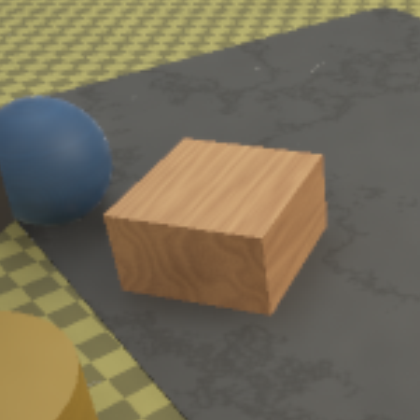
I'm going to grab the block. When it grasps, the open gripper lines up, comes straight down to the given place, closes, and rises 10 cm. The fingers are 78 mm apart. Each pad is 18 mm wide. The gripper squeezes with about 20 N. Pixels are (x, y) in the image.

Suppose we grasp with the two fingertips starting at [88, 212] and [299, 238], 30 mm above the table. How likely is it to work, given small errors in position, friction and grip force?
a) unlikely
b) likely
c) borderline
c
